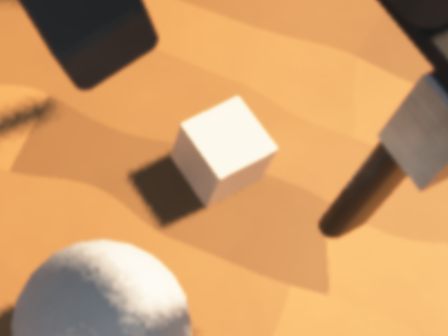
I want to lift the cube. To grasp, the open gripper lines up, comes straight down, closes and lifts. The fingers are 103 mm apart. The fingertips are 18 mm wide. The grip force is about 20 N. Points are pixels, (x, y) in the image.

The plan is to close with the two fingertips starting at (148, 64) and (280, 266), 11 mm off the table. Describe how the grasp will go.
It's held firmly, and lifts cleanly.
